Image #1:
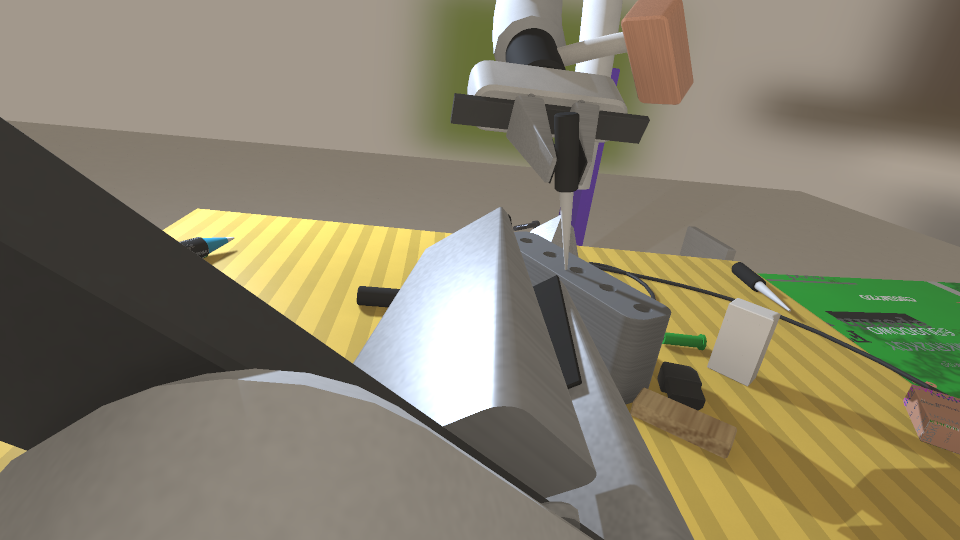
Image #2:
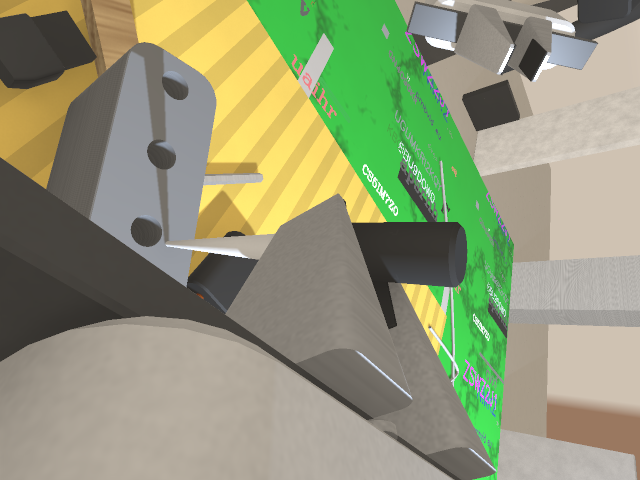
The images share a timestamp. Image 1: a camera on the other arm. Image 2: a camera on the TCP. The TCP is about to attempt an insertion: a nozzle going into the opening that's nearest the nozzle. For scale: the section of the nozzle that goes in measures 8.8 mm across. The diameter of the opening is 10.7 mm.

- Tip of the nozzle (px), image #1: (566, 269)
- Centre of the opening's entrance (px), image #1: (577, 270)
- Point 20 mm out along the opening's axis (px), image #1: (583, 241)
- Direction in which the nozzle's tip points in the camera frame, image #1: [0.06, 0.91, 0.40]
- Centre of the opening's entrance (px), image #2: (146, 230)
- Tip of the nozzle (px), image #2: (167, 243)
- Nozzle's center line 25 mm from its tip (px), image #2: (219, 245)
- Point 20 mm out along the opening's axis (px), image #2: (178, 223)
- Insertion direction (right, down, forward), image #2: [-0.76, 0.10, 0.64]
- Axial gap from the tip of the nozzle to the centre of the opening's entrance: 0.3 mm
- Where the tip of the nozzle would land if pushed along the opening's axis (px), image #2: (167, 243)
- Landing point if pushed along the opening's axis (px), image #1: (565, 269)

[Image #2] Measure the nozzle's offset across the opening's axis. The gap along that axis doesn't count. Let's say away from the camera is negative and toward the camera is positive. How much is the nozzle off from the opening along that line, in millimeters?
-5.9 mm

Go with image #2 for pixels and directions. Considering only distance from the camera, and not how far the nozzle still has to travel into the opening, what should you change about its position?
Move it closer to the camera

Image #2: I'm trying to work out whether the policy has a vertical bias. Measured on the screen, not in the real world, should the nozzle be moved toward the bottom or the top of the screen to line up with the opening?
Top

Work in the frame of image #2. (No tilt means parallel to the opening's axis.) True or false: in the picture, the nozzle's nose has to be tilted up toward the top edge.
False

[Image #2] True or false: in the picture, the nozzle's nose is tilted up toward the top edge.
True

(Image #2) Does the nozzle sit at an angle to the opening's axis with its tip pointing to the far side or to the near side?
Near side

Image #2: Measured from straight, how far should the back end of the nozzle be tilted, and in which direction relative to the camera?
7°, toward the camera
